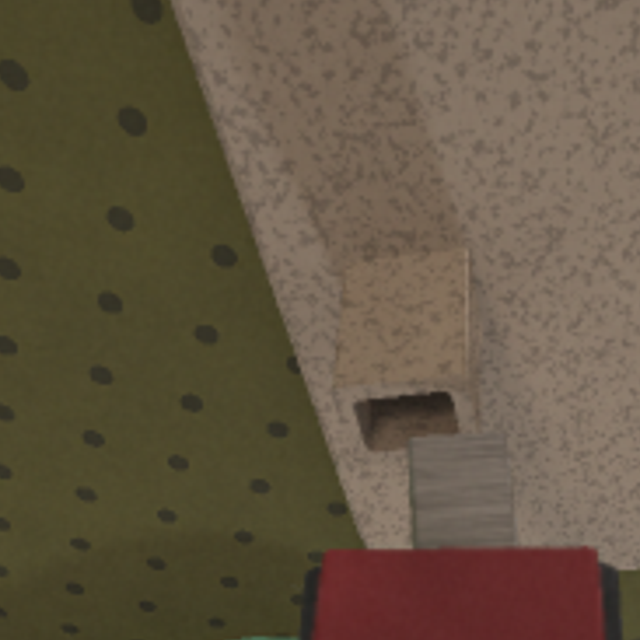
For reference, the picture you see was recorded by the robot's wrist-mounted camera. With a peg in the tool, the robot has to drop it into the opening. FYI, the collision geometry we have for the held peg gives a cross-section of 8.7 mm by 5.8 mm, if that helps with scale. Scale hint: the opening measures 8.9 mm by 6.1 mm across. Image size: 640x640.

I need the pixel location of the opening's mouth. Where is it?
[407, 422]

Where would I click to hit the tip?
[458, 460]

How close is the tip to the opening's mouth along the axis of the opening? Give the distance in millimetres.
4.6 mm

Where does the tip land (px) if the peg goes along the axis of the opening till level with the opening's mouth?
[459, 423]

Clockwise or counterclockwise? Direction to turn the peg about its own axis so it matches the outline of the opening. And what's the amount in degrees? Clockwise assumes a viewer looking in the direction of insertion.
counterclockwise, 7°

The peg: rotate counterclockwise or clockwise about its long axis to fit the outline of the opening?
counterclockwise

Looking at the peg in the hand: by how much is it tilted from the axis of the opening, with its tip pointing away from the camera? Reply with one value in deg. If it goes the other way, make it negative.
1

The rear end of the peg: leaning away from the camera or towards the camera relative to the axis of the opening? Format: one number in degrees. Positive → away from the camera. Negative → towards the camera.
-1

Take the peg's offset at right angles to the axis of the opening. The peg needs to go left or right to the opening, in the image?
Left

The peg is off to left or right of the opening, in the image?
Right
